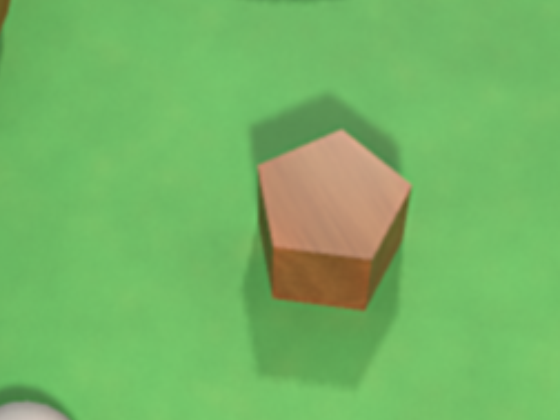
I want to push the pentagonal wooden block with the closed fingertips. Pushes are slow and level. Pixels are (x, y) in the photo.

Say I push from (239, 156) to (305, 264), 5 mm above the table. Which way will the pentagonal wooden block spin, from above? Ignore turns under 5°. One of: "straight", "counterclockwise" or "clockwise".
counterclockwise
